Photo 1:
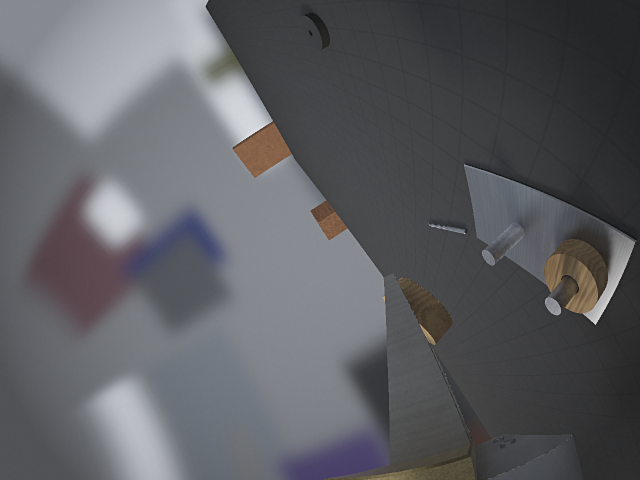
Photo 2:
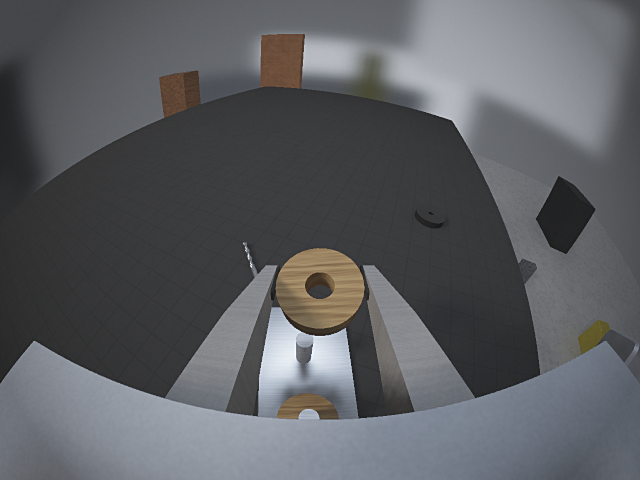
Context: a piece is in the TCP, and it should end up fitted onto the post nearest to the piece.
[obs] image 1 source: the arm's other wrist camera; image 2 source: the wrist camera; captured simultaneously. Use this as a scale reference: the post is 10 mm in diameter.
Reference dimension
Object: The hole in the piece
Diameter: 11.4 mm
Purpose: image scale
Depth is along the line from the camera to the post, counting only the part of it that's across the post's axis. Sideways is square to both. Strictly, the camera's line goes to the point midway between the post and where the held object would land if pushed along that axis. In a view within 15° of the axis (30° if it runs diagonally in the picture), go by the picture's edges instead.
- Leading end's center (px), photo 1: [425, 301]
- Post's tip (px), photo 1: [488, 257]
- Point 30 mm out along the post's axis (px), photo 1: [447, 291]
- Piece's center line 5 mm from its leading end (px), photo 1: [418, 309]
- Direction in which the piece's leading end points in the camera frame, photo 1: [0.71, -0.69, 0.12]
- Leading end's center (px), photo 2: [320, 297]
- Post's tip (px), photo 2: [304, 339]
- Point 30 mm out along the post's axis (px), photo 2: [306, 312]
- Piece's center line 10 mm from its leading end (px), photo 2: [320, 287]
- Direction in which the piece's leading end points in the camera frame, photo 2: [0.01, 0.58, 0.81]
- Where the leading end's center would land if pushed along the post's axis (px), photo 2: [314, 340]
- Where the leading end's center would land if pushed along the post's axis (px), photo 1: [488, 251]

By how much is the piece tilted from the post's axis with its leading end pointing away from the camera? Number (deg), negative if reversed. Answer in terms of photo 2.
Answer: 13.0

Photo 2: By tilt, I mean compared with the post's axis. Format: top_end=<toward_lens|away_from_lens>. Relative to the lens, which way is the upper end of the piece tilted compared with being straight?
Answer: top_end=toward_lens

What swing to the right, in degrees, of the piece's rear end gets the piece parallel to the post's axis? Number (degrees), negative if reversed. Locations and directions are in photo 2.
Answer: 4.1

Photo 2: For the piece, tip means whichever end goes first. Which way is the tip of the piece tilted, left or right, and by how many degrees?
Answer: Right, 4.1 degrees

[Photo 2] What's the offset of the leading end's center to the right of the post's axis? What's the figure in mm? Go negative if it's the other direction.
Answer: 5

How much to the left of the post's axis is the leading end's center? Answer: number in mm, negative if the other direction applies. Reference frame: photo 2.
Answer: -5

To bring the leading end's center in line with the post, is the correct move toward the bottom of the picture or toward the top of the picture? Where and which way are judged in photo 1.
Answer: Down

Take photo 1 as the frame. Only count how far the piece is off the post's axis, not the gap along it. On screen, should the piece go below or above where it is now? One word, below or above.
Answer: below
